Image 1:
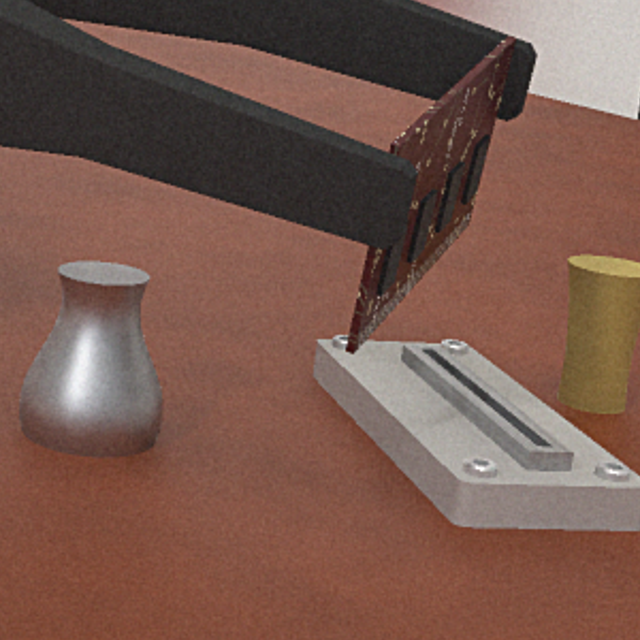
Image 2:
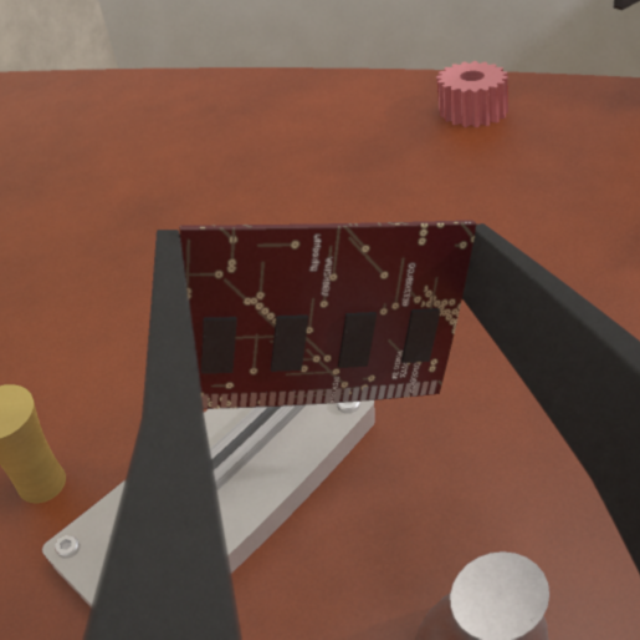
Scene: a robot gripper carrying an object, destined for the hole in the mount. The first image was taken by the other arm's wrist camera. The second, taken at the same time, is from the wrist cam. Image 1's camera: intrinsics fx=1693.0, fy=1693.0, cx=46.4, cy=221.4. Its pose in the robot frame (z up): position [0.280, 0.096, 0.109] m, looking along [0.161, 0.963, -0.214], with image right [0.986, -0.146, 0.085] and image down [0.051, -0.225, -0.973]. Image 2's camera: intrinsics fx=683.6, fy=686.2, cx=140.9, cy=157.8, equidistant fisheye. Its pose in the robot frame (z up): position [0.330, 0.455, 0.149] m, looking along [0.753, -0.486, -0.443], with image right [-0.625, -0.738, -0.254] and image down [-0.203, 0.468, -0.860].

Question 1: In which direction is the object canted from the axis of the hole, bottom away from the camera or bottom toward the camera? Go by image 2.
toward
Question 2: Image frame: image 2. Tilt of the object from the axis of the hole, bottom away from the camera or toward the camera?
toward
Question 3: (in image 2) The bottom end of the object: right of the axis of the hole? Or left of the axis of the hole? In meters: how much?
right, 0.024 m
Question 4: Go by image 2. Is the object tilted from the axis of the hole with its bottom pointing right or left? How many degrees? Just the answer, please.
left, 14.9 deg
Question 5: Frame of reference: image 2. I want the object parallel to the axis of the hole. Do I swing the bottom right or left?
right
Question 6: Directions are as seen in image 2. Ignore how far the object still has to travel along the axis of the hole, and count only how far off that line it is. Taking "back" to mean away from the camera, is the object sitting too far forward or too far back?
too far forward
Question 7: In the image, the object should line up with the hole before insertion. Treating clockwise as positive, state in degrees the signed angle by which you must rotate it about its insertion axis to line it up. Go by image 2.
-39.0°
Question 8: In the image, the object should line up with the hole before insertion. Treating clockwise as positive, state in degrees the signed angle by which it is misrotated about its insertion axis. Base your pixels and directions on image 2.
+39.0°
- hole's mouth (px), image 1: (480, 393)
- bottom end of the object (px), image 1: (411, 284)
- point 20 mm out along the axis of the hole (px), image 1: (495, 296)
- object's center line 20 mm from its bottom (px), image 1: (433, 190)
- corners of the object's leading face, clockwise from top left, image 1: (459, 225), (467, 227), (355, 353), (346, 349)
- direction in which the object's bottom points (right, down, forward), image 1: [-0.09, 0.86, 0.50]
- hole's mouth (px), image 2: (218, 459)
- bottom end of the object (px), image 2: (312, 403)
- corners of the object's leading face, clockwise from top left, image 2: (179, 405), (433, 390), (435, 395), (179, 410)
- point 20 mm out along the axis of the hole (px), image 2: (202, 408)
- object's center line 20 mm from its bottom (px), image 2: (324, 322)
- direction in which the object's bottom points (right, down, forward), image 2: [0.00, 0.95, 0.30]
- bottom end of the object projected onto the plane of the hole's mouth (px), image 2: (321, 468)
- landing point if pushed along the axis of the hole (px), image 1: (393, 410)
